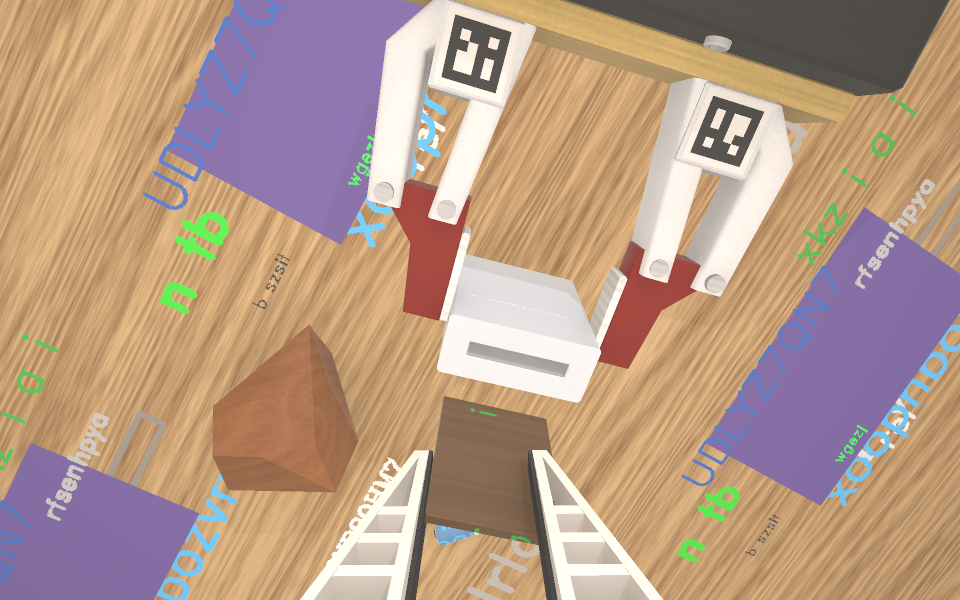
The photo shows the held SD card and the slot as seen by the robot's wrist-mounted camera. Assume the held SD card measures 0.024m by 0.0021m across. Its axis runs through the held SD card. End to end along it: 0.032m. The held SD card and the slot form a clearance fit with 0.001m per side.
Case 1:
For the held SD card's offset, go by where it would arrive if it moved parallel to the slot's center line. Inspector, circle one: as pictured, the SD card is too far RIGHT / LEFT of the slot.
Left

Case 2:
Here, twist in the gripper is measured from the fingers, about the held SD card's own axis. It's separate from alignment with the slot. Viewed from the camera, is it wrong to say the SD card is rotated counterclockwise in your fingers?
Yes

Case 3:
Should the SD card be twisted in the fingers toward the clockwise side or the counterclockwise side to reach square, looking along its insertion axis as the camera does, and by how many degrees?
the counterclockwise side, 15 degrees

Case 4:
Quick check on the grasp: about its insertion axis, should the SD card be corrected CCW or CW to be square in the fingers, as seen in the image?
CCW

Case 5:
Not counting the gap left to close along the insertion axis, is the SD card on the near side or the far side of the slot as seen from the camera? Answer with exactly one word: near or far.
far
